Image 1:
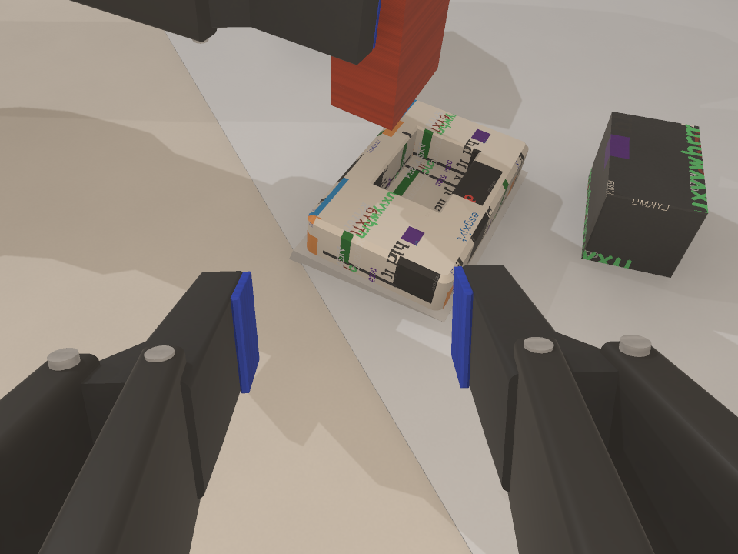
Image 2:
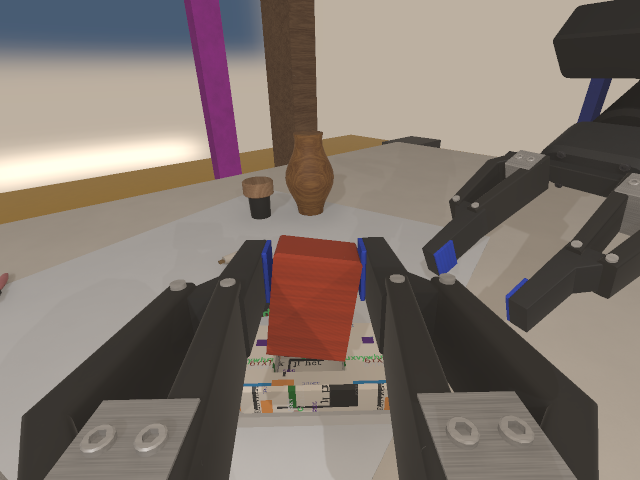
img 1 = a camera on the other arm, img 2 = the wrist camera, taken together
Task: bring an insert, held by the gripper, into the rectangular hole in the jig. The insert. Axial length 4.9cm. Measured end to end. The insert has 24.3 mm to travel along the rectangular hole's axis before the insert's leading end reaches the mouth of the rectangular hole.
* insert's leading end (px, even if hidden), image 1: (385, 88)
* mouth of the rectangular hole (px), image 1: (427, 166)
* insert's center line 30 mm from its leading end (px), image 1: (392, 11)
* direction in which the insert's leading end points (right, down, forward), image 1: [-0.04, 0.53, 0.85]
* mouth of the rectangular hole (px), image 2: (309, 353)
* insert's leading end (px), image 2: (306, 343)
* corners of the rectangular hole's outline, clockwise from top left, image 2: (278, 339), (341, 337), (344, 369), (273, 371)
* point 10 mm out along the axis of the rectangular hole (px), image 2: (308, 338)
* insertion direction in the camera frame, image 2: [0.02, 0.93, 0.37]
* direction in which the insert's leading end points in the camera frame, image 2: [-0.12, 0.93, 0.35]
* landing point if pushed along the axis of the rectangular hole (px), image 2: (308, 382)
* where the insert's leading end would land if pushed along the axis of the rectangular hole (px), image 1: (377, 145)
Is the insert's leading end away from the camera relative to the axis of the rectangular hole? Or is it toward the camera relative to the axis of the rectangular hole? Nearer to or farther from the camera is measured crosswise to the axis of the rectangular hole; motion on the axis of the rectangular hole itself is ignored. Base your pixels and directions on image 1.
away
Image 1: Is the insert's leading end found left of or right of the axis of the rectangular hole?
left
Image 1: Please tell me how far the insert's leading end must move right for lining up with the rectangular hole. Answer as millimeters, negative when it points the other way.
+19.5
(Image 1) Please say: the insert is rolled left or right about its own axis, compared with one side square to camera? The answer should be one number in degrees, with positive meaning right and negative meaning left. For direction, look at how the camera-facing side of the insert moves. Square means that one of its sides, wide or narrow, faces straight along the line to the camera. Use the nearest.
-24
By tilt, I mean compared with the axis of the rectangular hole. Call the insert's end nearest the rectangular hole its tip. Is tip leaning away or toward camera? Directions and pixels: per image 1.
away
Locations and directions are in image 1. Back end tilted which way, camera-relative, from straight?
Toward the camera.
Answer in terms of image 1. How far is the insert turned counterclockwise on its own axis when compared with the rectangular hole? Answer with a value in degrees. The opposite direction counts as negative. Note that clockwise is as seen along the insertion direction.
0
